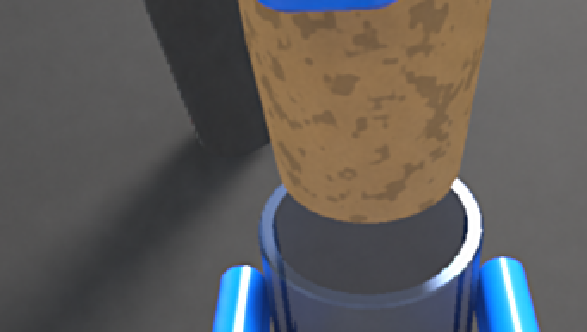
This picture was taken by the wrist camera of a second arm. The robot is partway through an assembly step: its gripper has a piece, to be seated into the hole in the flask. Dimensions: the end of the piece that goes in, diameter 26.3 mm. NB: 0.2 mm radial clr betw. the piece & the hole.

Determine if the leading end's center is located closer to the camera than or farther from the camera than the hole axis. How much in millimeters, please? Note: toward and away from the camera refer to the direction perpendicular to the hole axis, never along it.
farther, 0.1 mm

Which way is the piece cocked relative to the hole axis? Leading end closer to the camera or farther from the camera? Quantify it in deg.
0°
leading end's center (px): (368, 160)
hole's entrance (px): (370, 221)
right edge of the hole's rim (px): (468, 218)
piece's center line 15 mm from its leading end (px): (366, 56)
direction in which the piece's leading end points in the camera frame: [0.04, 0.67, 0.74]
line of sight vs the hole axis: 46°
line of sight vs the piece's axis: 50°
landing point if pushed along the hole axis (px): (370, 220)
